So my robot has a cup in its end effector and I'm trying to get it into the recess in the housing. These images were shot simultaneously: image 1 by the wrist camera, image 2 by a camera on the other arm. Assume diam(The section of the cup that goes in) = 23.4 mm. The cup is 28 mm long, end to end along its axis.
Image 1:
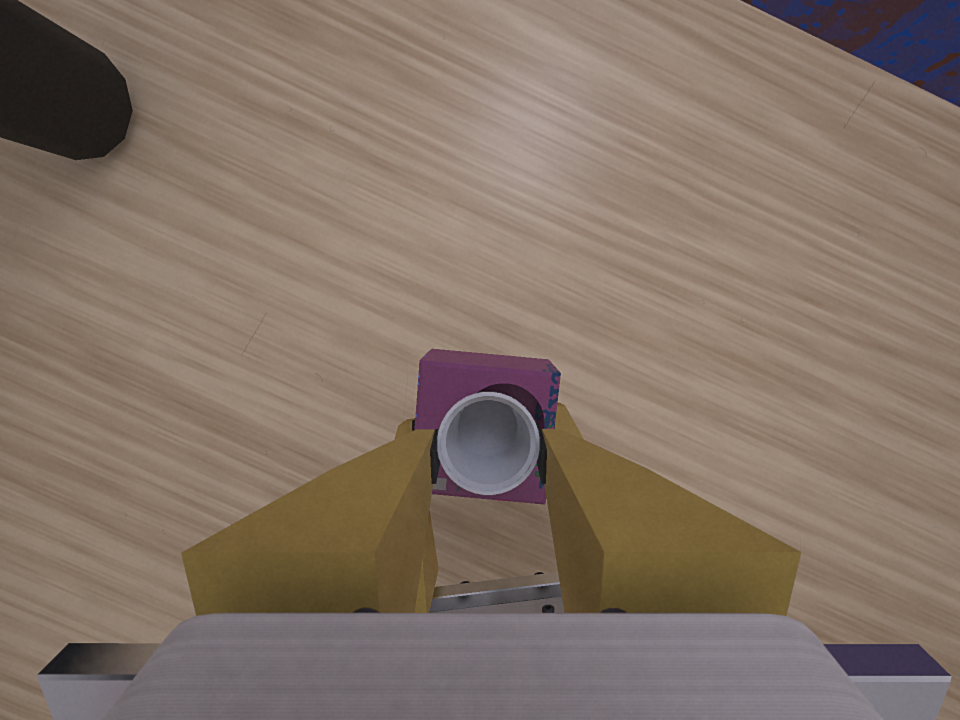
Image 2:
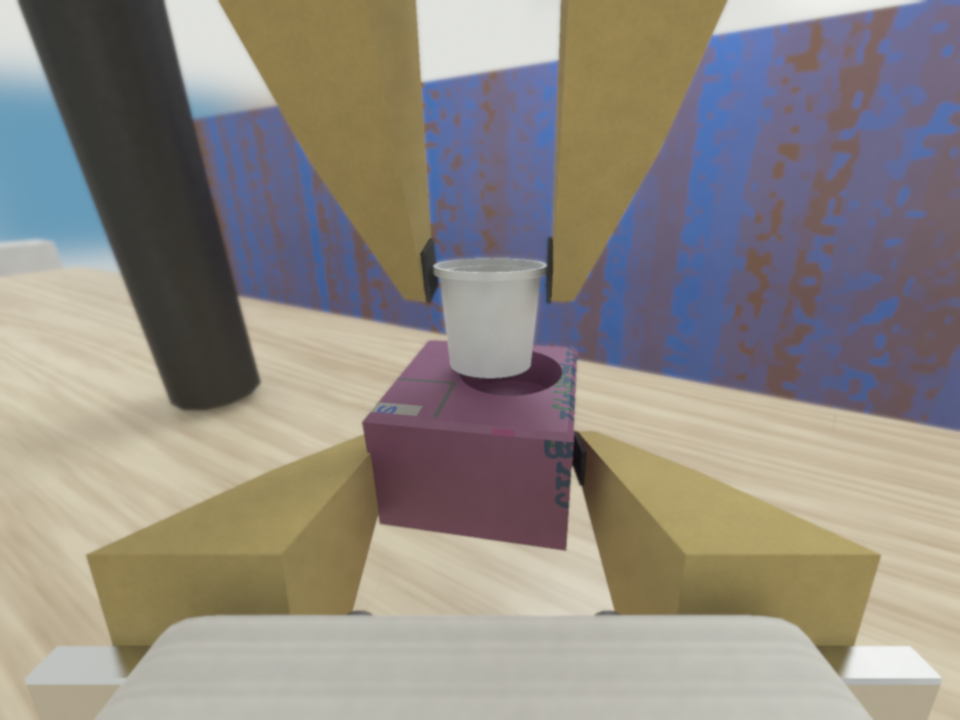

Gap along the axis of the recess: 2.3 mm
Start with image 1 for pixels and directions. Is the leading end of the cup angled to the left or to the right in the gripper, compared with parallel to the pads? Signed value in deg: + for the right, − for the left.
-0.5
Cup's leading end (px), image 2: (490, 363)
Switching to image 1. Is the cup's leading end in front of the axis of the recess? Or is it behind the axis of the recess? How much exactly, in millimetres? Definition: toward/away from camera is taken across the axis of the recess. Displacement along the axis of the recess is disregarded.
Behind, 0.1 mm
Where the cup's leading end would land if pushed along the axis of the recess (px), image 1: (487, 424)
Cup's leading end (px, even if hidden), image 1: (487, 426)
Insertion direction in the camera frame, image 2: [0.03, 0.91, 0.42]
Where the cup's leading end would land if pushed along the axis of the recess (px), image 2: (490, 370)
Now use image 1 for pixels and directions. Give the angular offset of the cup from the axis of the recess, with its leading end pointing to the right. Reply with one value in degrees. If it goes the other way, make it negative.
-1.0
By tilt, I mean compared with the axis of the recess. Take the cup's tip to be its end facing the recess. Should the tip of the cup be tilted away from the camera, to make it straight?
No
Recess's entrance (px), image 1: (503, 423)
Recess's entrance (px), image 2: (510, 370)
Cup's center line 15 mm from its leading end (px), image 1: (488, 434)
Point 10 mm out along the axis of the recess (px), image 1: (504, 431)
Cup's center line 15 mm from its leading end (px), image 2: (490, 313)
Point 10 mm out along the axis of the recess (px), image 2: (510, 338)
